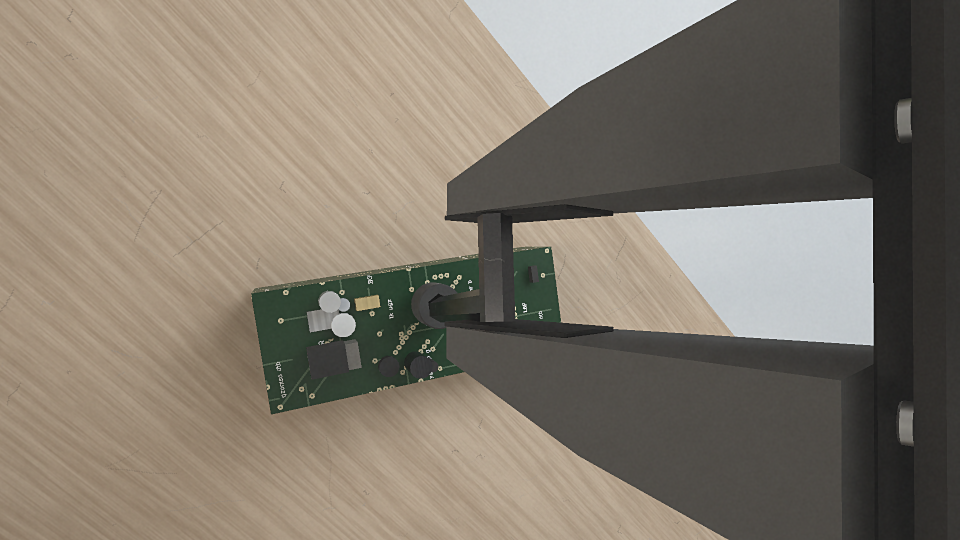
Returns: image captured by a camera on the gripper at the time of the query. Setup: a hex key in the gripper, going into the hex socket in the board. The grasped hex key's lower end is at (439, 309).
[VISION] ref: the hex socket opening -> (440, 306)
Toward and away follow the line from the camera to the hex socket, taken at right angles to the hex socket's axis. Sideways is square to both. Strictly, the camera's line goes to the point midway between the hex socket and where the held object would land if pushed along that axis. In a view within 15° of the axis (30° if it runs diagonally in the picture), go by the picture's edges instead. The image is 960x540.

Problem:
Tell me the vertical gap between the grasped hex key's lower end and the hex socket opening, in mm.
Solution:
6.2

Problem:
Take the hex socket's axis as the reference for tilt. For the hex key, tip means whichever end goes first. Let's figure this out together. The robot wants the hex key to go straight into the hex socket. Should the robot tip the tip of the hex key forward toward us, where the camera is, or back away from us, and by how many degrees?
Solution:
Forward toward us, 3.8 degrees.

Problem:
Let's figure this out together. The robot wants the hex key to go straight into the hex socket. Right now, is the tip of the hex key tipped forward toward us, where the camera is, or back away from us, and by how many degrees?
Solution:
Back away from us, 3.8 degrees.

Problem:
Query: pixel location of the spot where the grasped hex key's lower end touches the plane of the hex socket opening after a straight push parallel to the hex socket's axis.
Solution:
(434, 307)

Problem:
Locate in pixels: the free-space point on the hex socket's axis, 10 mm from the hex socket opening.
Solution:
(449, 309)

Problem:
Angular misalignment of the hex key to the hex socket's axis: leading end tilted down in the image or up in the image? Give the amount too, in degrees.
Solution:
5.9° down

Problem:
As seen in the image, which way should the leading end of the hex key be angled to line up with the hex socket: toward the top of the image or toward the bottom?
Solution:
top

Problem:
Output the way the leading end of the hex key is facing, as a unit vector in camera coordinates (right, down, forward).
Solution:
[-0.29, 0.10, 0.95]

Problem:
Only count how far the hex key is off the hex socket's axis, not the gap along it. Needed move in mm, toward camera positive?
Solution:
-1.5 mm

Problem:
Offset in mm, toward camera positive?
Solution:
1.5 mm

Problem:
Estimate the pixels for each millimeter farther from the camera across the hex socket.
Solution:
3.3

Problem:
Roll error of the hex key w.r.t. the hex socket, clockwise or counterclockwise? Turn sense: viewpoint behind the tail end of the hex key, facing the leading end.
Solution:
clockwise
